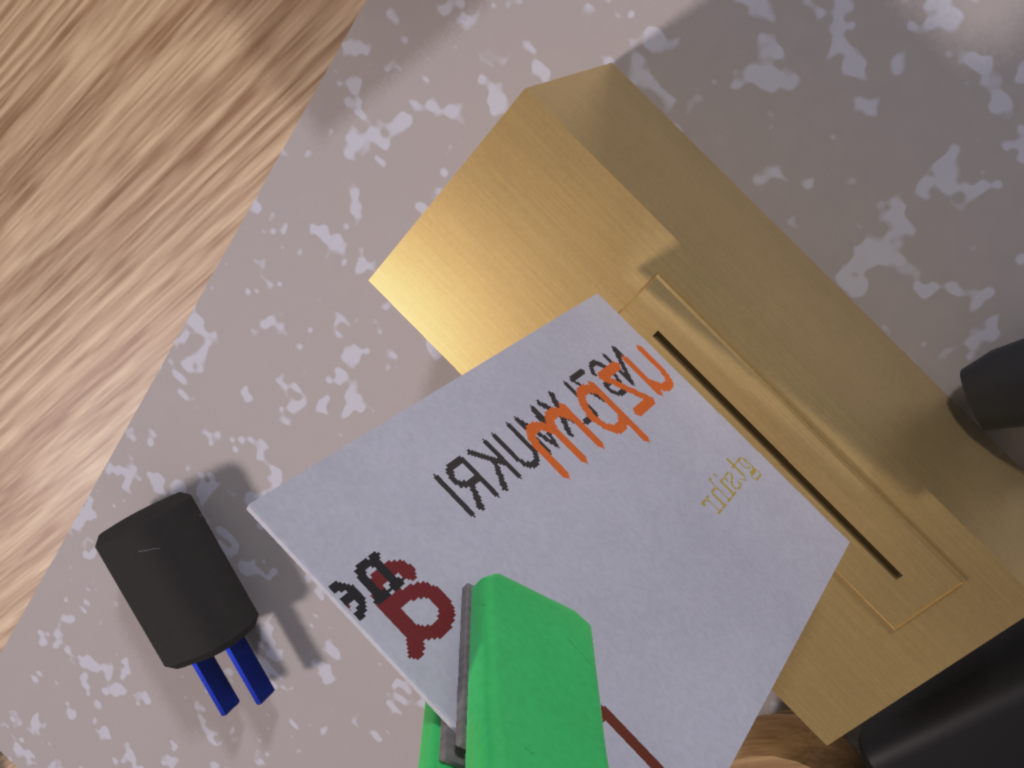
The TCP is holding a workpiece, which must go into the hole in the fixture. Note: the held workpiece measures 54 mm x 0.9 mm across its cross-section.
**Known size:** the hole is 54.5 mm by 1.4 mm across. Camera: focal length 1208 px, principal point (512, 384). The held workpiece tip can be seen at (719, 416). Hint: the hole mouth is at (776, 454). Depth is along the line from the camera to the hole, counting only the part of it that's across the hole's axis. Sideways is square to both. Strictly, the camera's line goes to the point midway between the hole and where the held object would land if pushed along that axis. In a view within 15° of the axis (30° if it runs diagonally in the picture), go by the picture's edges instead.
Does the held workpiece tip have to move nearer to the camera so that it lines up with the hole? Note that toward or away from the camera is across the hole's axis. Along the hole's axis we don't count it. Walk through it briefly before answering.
Tip at (719, 416), hole at (776, 454)
Gap along the axis ≈ 6.5 mm
Pushed straight in, it lands at (729, 402)
Its miss has a component of 22.0 px nearer to the camera
Scale that way ≈ 5.76 px/mm
Offset = 22.0 / 5.76 = 3.8 mm
=> no
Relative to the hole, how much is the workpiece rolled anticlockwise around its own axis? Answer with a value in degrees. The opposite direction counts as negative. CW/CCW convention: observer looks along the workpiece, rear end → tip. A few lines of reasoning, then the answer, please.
Across its tip, its midline runs from (602, 300) to (841, 536)
Matched to the hole, that would run from (606, 296) to (836, 540)
So it's rolled about 2° anticlockwise
=> 2
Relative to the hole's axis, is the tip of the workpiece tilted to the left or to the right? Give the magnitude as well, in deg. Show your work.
Tip at (719, 416)
50 mm back along its center line: (590, 552)
If it were straight, that would be at (622, 562)
The difference has a component of 32.7 px to the left
At about 8.48 px/mm, that's 32.7 / 8.48 = 3.9 mm
Its rear end leans asin(3.9 / 50) = 4° that way, so its tip points to the right
=> right, 4°
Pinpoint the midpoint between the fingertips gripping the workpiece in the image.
(511, 617)
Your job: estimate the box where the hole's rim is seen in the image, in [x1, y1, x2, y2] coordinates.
[656, 334, 898, 576]
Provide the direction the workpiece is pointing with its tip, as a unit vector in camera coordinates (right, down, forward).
[0.45, -0.30, 0.84]
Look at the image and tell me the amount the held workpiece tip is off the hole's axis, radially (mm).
11.1 mm
